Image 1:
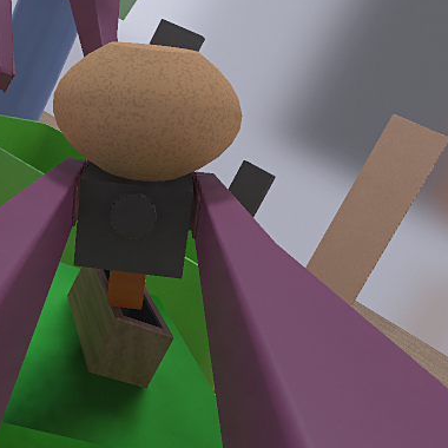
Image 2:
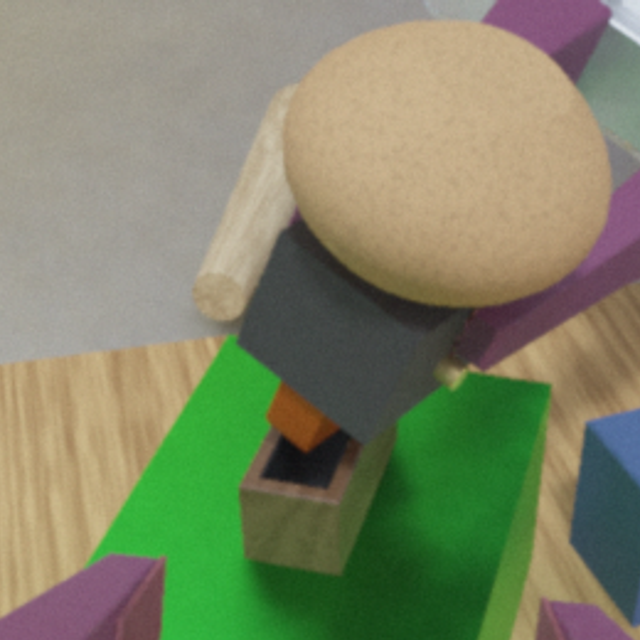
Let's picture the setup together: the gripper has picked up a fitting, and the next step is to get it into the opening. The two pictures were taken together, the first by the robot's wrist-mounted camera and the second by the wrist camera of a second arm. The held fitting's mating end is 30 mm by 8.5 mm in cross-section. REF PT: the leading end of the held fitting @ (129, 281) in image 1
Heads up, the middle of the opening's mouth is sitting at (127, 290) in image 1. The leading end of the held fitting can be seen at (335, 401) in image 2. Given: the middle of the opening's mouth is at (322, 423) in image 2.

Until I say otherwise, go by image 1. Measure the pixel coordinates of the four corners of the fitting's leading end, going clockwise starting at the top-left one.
(119, 257), (147, 260), (140, 309), (107, 305)
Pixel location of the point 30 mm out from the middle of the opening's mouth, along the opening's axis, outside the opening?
(178, 193)
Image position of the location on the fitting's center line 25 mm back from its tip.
(138, 192)
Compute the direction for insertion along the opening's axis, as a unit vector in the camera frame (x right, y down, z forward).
[-0.45, 0.88, 0.13]
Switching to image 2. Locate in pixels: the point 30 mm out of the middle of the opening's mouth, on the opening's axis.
(318, 260)
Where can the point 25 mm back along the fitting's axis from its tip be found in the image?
(393, 283)
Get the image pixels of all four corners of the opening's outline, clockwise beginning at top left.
(319, 365), (378, 374), (326, 487), (261, 476)
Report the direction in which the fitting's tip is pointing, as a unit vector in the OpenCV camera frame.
[-0.36, 0.61, 0.70]
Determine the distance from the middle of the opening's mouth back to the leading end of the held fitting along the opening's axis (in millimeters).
3
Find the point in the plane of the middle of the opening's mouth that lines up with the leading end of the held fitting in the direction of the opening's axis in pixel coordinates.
(336, 418)
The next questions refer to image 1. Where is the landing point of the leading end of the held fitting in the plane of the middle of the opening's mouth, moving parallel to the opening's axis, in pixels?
(123, 291)
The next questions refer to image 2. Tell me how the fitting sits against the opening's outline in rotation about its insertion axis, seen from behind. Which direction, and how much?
Clockwise, 19 degrees
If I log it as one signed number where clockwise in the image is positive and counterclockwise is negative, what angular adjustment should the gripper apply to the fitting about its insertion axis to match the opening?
-19°
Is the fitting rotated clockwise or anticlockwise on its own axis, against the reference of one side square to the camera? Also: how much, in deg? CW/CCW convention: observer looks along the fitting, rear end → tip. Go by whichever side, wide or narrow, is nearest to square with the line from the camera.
19° clockwise
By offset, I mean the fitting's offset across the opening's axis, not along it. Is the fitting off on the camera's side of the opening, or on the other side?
the other side
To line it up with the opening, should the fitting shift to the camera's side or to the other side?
the camera's side
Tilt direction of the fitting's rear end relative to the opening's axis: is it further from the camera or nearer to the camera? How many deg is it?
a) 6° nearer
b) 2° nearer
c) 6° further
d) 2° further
a
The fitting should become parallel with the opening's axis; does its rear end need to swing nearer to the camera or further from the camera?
Further
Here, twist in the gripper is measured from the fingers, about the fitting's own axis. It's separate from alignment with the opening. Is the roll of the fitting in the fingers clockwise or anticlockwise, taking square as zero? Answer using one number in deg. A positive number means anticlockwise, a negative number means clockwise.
-2
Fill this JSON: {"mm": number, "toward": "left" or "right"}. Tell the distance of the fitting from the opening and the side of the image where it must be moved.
{"mm": 2, "toward": "left"}
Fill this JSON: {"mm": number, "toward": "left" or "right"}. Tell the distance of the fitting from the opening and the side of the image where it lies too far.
{"mm": 2, "toward": "right"}
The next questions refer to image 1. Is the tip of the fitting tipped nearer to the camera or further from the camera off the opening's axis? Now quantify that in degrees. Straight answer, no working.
10° further
